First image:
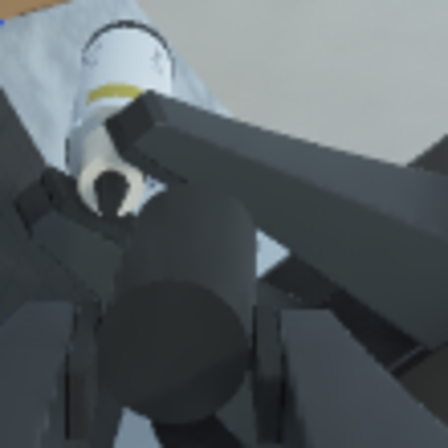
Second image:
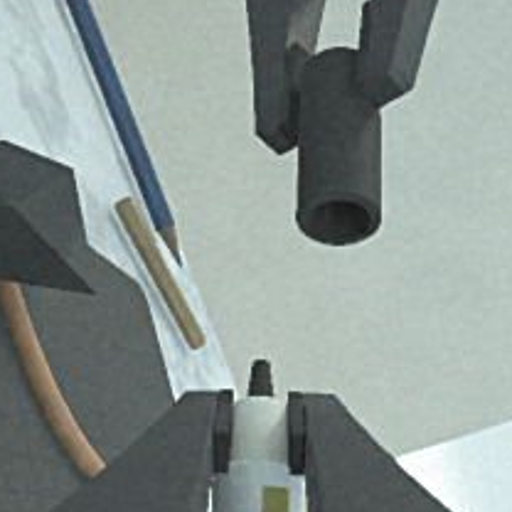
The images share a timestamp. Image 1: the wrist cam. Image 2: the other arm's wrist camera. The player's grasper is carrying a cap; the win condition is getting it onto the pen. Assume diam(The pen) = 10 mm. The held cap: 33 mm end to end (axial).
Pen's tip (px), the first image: (108, 208)
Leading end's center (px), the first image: (193, 244)
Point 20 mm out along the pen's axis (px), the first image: (100, 272)
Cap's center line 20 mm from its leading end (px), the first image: (181, 304)
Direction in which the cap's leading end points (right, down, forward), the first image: [0.05, -0.39, 0.92]
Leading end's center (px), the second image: (338, 221)
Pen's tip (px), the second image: (261, 362)
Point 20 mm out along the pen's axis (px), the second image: (263, 256)
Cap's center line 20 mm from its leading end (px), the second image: (339, 132)
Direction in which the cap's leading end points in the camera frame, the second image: [-0.03, 0.91, -0.41]
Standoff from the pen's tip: 26.2 mm
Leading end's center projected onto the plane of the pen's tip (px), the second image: (339, 359)
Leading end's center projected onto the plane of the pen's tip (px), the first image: (194, 161)

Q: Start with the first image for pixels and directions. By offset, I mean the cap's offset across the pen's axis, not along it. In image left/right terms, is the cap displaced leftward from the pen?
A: No

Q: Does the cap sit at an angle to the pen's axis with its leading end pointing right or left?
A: Right

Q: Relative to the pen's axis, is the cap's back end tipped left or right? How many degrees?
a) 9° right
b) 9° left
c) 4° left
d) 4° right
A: c

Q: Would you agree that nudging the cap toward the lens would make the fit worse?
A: Yes

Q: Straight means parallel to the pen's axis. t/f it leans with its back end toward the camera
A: true

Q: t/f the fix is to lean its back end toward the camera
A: false
